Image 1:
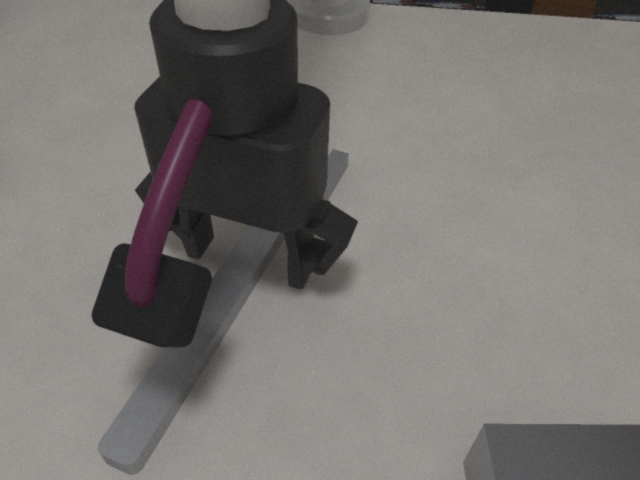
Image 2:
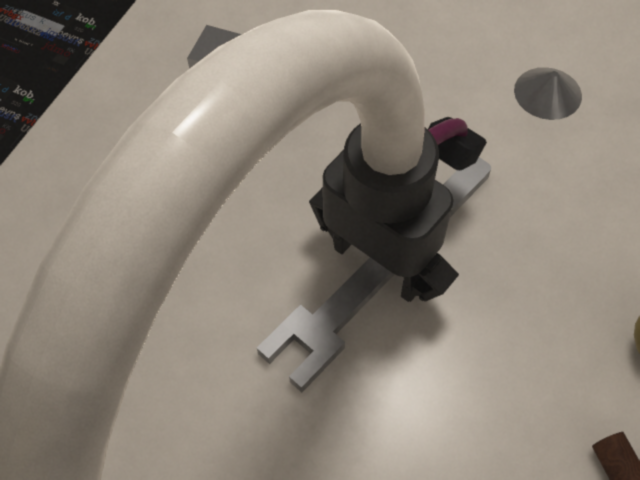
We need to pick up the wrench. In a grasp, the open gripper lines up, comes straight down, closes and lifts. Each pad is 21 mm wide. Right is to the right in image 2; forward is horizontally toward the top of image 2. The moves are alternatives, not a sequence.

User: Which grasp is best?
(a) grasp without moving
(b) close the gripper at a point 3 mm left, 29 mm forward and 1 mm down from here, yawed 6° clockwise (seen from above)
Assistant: (a)

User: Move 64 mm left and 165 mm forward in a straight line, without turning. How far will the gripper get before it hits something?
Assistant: About 21 mm
